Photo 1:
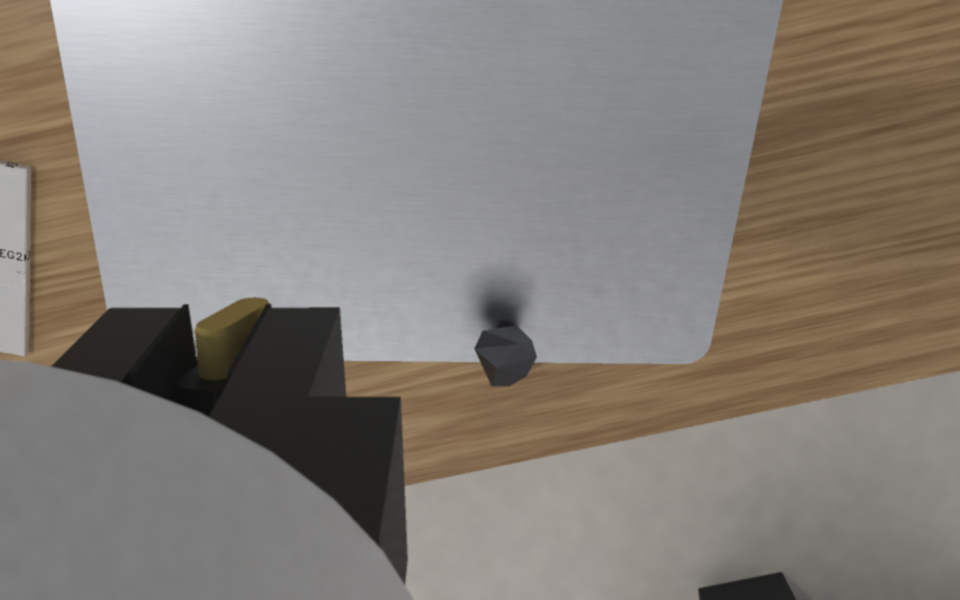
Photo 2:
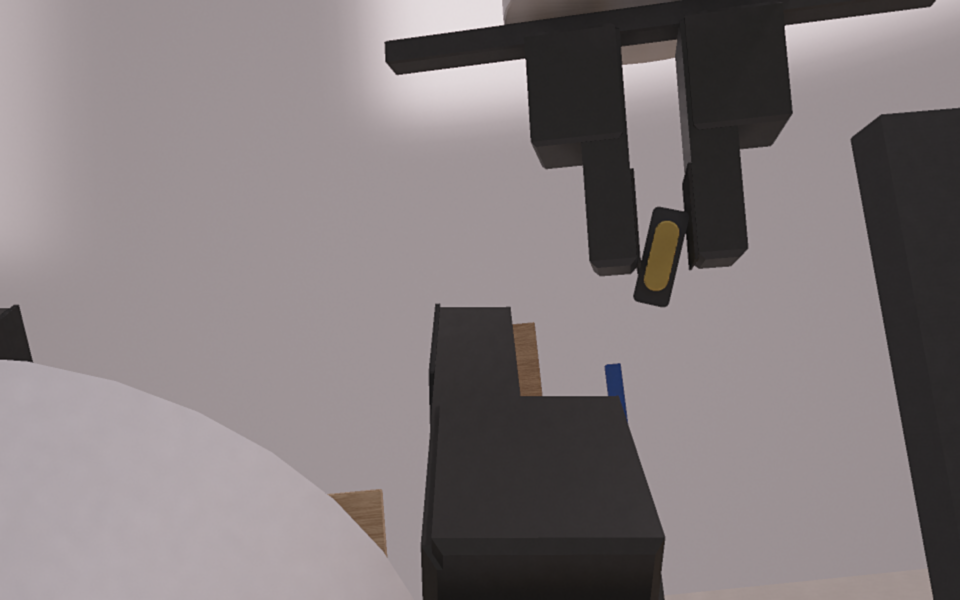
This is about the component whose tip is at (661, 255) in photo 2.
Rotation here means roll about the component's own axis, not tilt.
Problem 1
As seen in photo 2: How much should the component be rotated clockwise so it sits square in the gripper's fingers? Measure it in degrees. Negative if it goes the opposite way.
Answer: -16.9
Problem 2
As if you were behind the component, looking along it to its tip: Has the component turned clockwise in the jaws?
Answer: No
